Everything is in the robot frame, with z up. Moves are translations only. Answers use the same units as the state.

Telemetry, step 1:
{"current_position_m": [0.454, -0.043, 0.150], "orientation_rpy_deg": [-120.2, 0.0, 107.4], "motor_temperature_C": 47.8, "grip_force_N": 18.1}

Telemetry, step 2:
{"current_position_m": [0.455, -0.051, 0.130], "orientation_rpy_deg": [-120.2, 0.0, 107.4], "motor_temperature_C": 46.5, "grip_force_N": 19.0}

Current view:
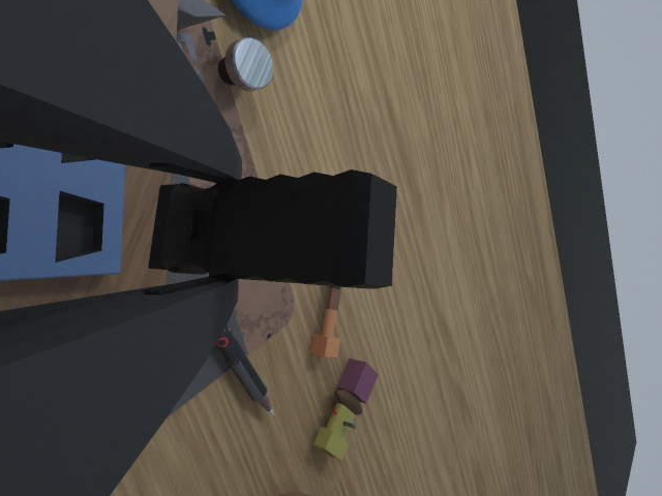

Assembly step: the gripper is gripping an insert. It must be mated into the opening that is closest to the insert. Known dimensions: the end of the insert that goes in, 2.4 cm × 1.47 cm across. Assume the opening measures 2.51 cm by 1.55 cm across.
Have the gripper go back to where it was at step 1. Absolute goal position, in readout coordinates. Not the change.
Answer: [0.454, -0.043, 0.150]
